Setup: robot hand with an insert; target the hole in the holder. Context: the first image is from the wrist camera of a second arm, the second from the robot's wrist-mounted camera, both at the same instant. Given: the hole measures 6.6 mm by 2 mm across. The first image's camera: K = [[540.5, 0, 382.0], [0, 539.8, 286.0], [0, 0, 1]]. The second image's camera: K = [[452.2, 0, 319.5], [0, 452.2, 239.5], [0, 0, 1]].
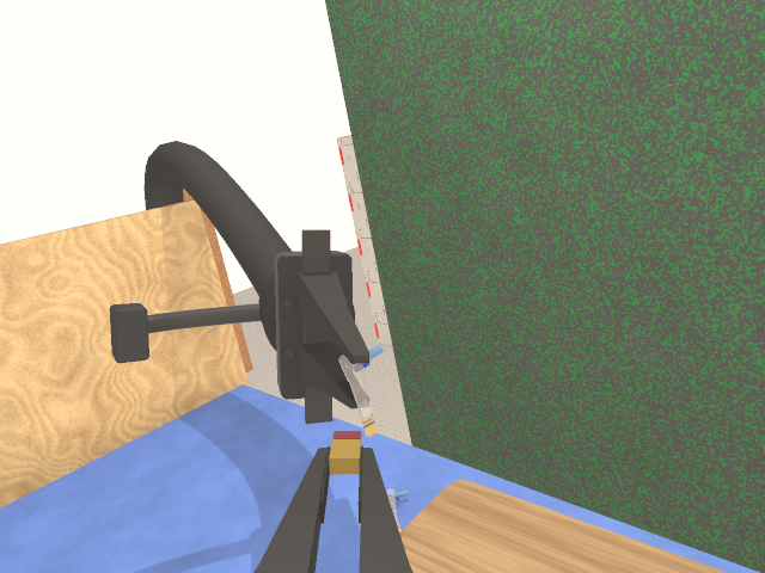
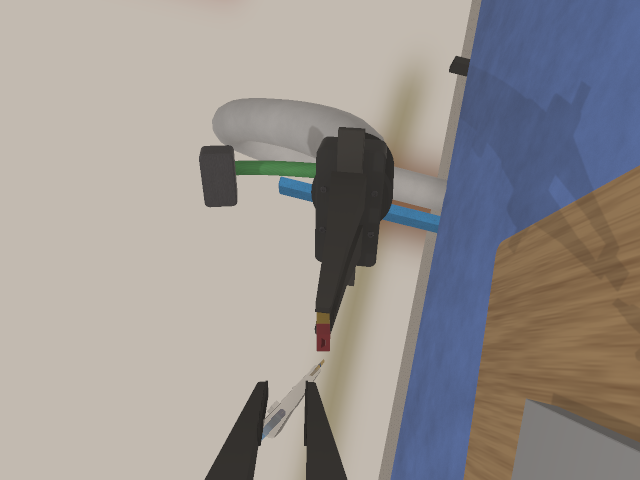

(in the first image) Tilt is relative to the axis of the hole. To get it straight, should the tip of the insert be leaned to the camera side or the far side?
Lean it 25° to the camera side.
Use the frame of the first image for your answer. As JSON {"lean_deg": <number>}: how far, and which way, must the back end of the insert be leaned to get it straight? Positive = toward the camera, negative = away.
{"lean_deg": -25}
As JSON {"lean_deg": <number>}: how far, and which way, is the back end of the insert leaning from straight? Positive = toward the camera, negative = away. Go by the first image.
{"lean_deg": 25}
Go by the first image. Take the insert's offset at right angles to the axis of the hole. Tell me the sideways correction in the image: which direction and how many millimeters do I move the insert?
Left, 9.9 mm
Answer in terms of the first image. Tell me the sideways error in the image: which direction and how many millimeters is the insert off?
Right, 9.9 mm
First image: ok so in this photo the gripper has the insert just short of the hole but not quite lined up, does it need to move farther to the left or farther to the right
farther to the left
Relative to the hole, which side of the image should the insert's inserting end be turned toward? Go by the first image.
Left
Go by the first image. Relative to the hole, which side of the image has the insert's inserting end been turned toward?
Right
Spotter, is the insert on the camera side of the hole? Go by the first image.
Yes
